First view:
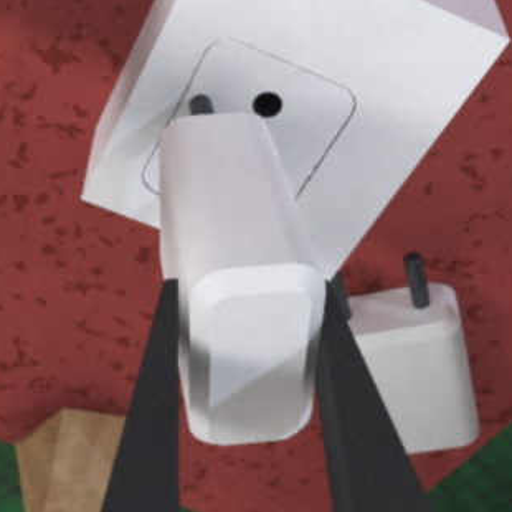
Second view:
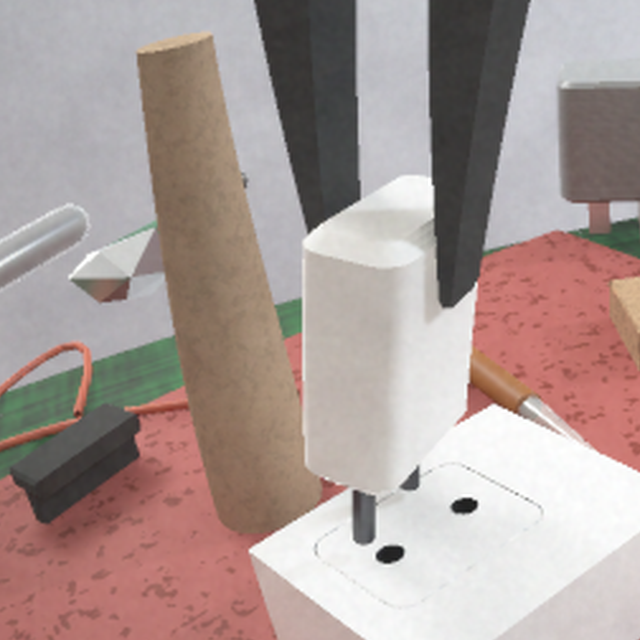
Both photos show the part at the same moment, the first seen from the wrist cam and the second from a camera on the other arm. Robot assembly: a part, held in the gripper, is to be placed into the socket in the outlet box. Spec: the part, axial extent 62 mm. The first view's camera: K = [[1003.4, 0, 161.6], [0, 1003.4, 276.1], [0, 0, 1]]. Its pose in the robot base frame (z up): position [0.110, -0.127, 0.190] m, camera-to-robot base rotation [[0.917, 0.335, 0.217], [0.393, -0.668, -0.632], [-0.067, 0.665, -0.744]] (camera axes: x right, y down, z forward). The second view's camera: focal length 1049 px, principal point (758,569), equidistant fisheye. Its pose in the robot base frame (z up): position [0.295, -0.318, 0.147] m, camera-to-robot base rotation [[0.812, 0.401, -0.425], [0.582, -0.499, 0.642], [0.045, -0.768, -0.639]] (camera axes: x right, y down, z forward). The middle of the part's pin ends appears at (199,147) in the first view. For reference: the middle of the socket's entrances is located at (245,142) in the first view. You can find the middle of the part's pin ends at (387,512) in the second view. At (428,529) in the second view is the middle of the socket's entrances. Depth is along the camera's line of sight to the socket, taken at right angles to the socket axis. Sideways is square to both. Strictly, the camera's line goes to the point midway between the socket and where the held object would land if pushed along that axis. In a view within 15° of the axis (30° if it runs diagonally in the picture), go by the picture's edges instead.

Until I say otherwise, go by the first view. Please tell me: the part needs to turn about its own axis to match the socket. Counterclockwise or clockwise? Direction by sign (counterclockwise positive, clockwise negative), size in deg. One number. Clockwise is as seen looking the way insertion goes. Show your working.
Across its tip, its midline runs from (188,147) to (210,146)
Matched to the socket, that would run from (189,143) to (209,150)
So it's rolled about 24° counterclockwise
=> -24
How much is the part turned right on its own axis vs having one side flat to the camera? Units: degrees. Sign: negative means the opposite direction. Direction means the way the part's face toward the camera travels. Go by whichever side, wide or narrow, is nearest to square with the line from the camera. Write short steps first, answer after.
Across its tip, its midline runs from (188,147) to (210,146)
Square to the camera, that would run from (188,149) to (209,144)
So it's rolled about 13° right
=> +13
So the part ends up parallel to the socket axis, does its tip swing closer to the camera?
Yes
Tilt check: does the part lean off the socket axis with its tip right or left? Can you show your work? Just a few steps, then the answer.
Tip at (199,147)
50 mm back along its center line: (243,317)
If it were straight, that would be at (186,329)
The difference has a component of 55.8 px right
At about 6.46 px/mm, that's 55.8 / 6.46 = 8.6 mm
Its back end leans asin(8.6 / 50) = 10° that way, so its tip points left
=> Left
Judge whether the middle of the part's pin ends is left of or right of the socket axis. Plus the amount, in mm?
8.8 mm left
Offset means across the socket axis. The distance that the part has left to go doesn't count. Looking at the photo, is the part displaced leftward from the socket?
Yes
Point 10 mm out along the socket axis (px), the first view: (244,173)
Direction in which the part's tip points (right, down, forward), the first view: [-0.11, -0.62, 0.77]
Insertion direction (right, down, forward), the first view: [0.07, -0.67, 0.74]
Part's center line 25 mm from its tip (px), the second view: (389,401)
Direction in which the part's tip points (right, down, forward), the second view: [-0.22, 0.76, 0.61]
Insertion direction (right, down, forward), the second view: [-0.05, 0.77, 0.64]
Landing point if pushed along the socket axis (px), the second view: (389,521)
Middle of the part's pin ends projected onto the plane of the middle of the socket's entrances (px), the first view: (199,140)
